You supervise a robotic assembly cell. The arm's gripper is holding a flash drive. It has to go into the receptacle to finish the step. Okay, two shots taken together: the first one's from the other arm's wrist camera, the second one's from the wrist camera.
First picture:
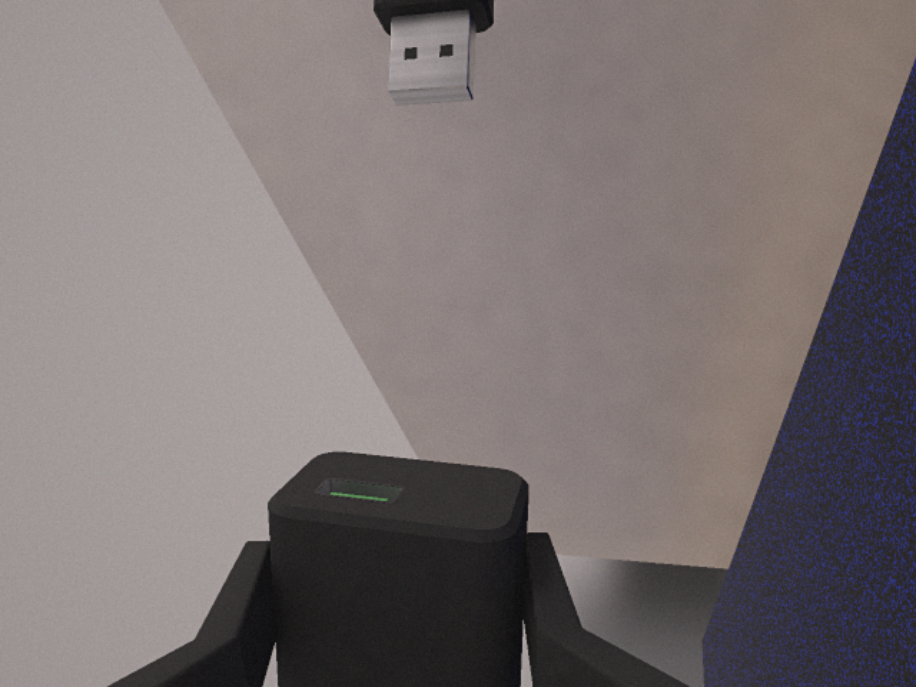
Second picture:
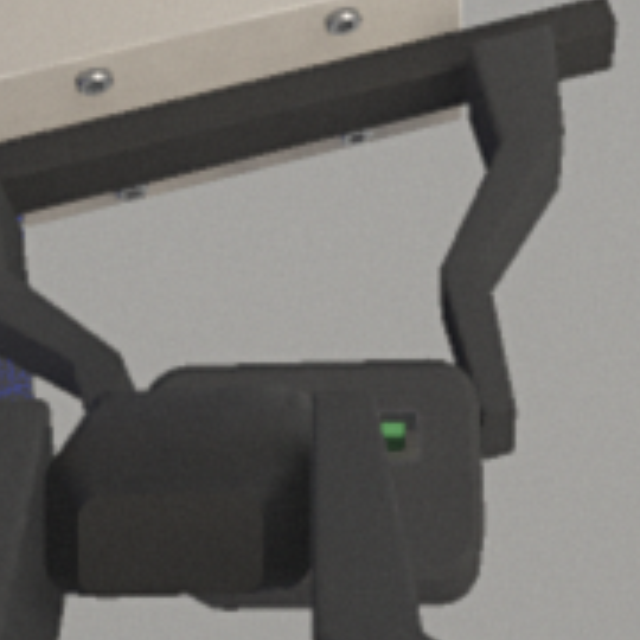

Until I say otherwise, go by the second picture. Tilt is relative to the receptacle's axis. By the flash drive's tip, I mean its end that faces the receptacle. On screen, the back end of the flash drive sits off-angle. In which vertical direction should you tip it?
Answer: Up
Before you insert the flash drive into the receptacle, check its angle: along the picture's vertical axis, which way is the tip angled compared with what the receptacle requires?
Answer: Up
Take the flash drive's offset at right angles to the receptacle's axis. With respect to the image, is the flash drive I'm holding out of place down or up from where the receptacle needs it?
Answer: down
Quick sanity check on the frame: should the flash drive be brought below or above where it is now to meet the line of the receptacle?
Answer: Above
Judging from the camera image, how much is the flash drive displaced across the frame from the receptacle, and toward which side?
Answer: 9.3 mm toward the left
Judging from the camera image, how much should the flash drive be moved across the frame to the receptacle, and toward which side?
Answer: 9.3 mm toward the right
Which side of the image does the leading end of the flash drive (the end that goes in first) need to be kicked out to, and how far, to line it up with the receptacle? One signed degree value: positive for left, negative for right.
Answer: -3.7°
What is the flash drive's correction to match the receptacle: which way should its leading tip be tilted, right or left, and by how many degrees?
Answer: Right, 3.7 degrees
